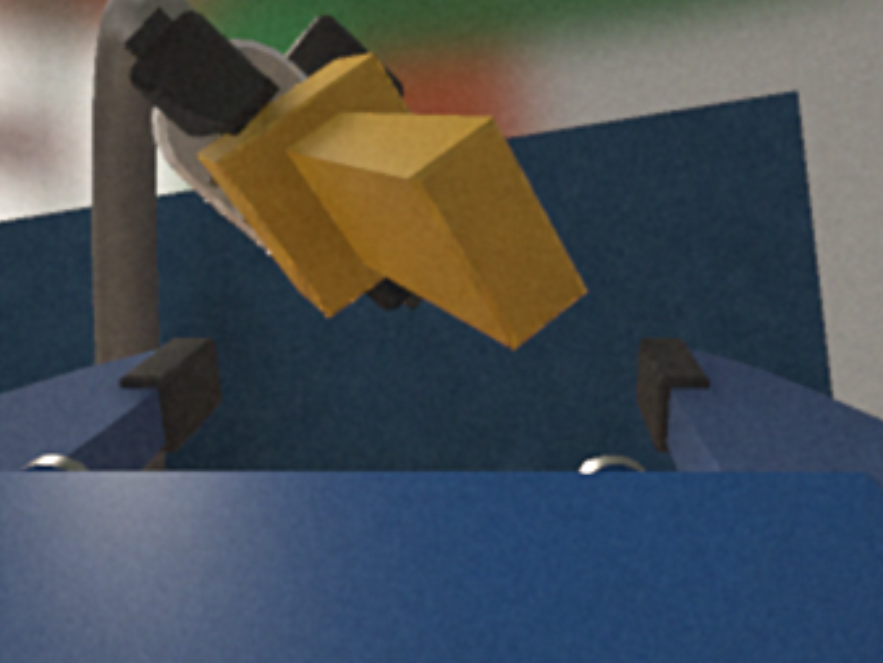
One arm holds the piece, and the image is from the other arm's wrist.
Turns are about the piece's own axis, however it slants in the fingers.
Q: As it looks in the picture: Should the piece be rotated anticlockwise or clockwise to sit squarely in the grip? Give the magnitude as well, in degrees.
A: 12 degrees anticlockwise

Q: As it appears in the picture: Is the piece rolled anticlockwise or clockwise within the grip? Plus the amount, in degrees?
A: 12 degrees clockwise
